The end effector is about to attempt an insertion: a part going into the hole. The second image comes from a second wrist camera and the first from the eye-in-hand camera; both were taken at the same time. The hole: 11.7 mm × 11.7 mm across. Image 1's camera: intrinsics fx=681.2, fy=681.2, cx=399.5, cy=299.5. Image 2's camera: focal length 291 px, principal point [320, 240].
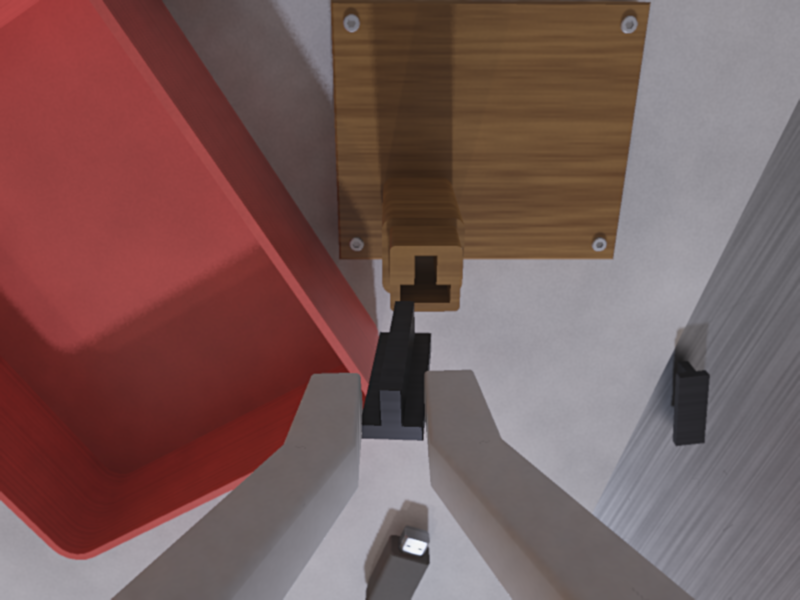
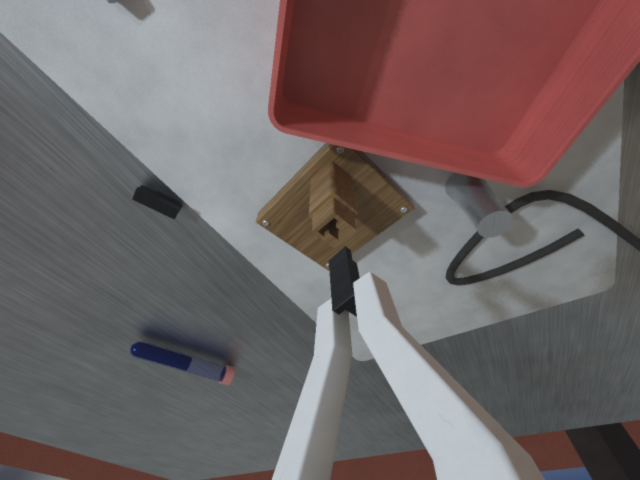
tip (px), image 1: [405, 323]
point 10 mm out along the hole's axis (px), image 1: [427, 297]
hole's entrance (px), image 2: [334, 231]
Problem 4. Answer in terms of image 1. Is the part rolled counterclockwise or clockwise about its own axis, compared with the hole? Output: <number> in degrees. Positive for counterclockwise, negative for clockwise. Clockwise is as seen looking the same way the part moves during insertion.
1.8
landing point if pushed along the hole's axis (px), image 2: [342, 226]
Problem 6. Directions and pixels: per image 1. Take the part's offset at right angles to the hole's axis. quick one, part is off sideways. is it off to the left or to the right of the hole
to the left
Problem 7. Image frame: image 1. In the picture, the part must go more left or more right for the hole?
More right
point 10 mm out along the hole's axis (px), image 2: [334, 244]
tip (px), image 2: [345, 259]
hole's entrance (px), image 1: [425, 279]
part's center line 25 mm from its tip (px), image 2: [351, 301]
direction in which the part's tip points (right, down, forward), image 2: [-0.02, -0.55, 0.83]
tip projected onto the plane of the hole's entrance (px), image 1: [403, 277]
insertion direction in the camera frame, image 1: [-0.01, -0.42, 0.91]
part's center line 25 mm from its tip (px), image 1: [393, 400]
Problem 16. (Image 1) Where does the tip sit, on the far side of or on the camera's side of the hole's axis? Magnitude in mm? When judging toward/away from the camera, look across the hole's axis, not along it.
camera's side, 1 mm
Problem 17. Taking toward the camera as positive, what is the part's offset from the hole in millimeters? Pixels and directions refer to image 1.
1 mm
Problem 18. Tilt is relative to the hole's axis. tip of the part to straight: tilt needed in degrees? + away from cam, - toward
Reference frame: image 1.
+3.2°
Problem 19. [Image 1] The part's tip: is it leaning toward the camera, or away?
toward
